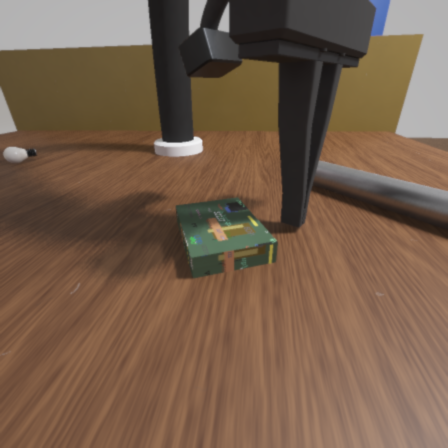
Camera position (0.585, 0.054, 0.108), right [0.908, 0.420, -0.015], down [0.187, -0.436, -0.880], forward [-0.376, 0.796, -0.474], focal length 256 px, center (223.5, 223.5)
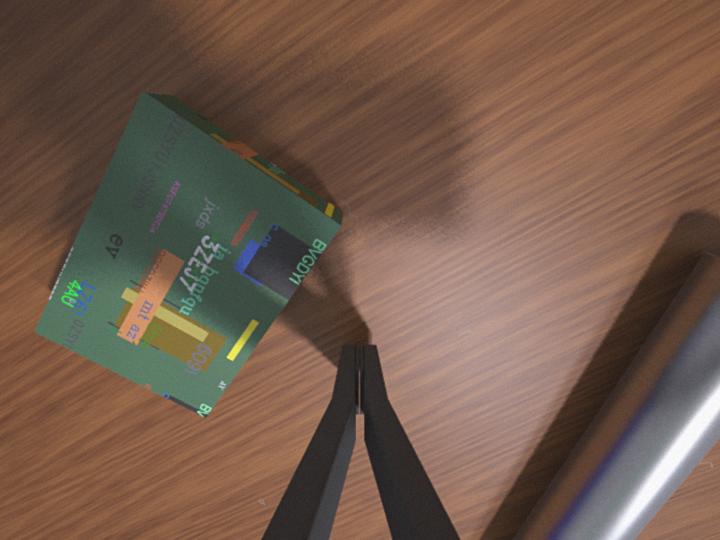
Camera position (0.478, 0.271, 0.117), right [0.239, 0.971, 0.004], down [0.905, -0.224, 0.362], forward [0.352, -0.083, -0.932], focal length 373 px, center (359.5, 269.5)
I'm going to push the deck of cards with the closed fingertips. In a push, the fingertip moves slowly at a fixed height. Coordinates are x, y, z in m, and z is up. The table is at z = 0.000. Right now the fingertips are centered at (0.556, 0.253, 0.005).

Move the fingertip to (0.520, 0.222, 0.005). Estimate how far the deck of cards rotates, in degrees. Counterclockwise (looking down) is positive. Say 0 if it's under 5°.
0
